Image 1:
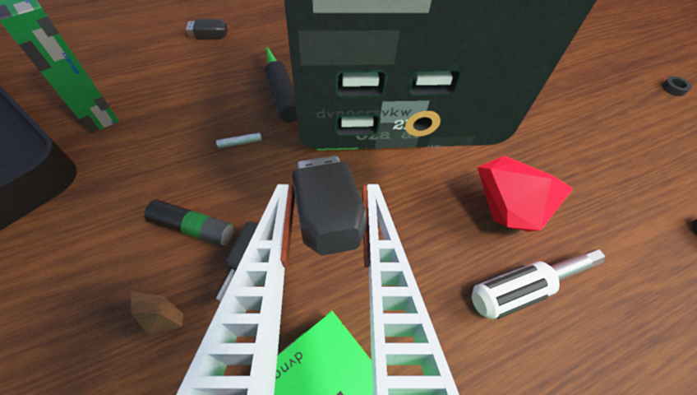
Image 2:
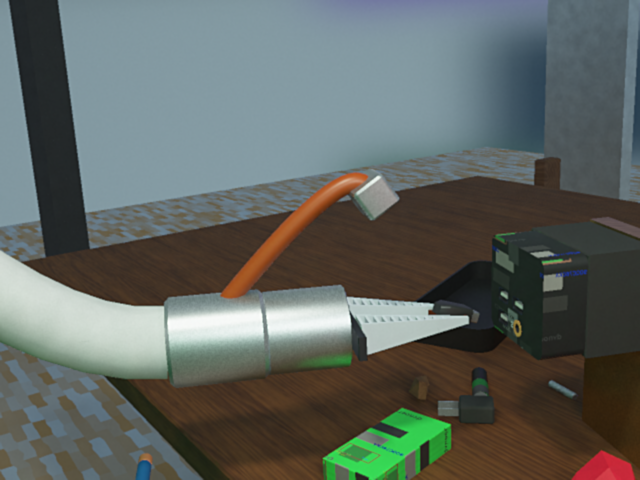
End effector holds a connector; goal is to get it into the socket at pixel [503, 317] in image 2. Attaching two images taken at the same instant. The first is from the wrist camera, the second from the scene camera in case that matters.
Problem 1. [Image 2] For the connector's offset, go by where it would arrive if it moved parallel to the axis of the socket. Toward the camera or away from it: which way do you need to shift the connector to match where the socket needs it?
Toward
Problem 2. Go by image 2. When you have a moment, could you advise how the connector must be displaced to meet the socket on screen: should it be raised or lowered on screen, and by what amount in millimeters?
Lowered, 4.2 mm
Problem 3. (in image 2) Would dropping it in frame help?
Yes
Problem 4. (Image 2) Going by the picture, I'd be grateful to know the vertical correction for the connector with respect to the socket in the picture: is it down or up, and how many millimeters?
Down, 4.2 mm
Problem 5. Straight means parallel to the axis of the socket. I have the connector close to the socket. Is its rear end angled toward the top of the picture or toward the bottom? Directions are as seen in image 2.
Top
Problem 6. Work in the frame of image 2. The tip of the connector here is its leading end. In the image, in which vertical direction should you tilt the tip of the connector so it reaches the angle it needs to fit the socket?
Up
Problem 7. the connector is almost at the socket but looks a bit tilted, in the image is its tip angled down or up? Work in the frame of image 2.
its tip is angled down.
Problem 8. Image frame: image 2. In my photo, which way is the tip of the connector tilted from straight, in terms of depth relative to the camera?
Away from the camera
